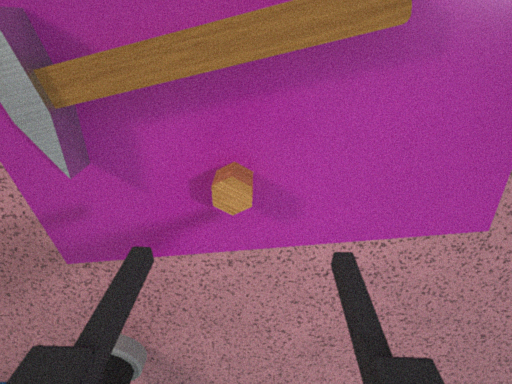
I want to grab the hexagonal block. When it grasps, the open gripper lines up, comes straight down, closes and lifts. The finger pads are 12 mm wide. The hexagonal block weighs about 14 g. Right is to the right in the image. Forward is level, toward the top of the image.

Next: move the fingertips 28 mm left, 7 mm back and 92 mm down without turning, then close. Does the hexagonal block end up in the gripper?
Yes
